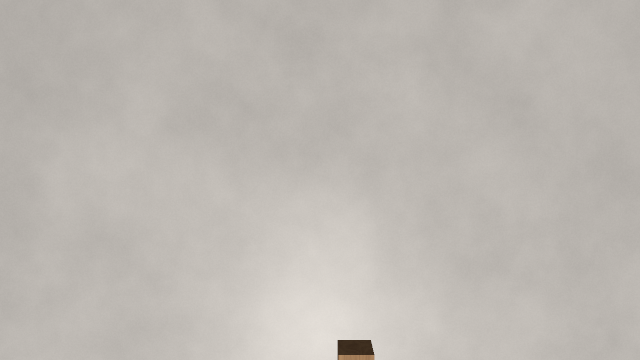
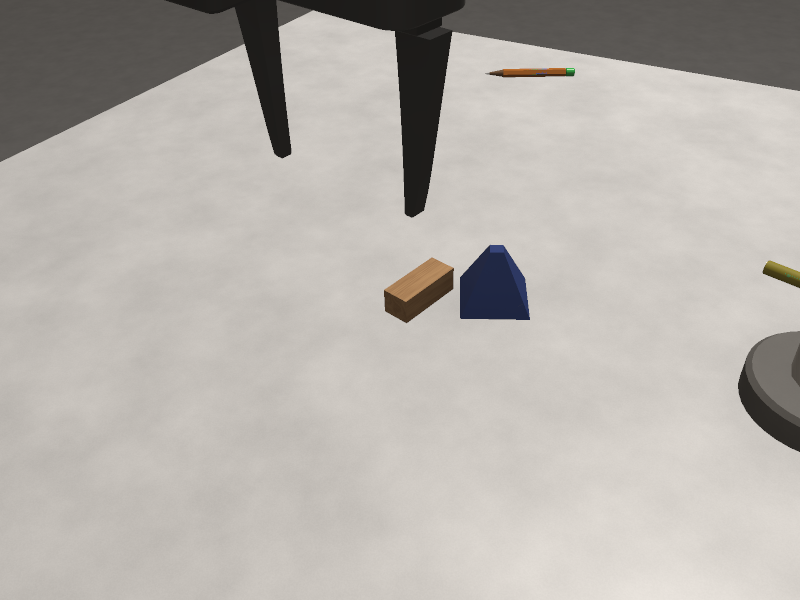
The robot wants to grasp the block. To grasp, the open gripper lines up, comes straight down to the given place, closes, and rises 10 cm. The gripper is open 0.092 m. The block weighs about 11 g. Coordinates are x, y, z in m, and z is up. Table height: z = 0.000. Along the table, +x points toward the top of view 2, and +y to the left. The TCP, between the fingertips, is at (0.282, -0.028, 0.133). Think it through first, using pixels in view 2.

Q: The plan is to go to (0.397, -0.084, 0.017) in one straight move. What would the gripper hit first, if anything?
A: Path of the gripper's tip: (344, 182) to (439, 241)
Height above the table: 0.133 m to 0.017 m
After 0.142 m, a finger hits the plastic pyramid at (487, 258).
Answer: The plastic pyramid
